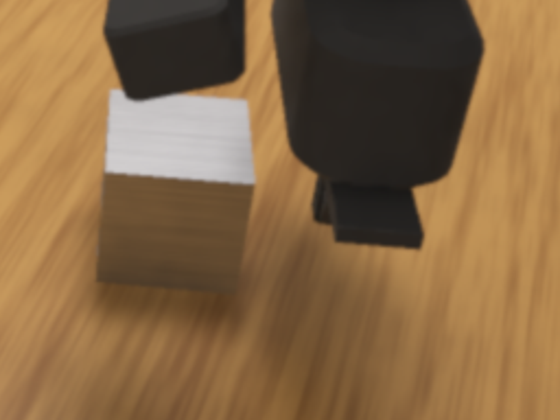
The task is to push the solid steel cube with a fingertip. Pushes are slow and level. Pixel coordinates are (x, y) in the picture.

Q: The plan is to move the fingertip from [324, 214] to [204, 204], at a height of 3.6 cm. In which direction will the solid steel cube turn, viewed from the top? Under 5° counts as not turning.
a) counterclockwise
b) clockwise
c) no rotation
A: b

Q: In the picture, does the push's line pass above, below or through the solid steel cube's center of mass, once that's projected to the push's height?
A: Below it

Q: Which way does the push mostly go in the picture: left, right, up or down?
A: left
